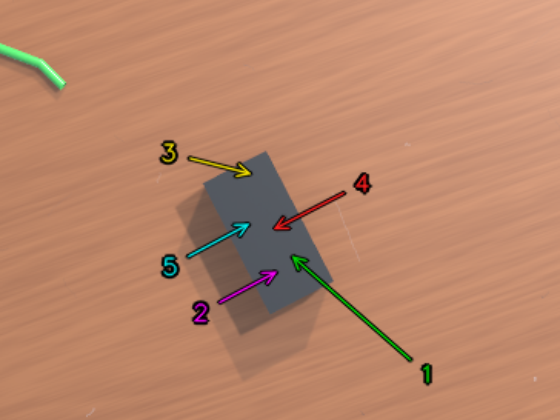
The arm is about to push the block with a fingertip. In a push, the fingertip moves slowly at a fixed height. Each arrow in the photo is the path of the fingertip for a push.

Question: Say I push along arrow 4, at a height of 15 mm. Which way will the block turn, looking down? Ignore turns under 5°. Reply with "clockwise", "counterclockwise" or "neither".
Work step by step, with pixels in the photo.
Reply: The push goes from (343, 193) to (275, 228).
In the photo, it goes mostly left.
The center of mass is at (268, 232).
The push's line passes through the center of mass.
Pushing left, through the center of mass, slides it with almost no turn.
Answer: neither
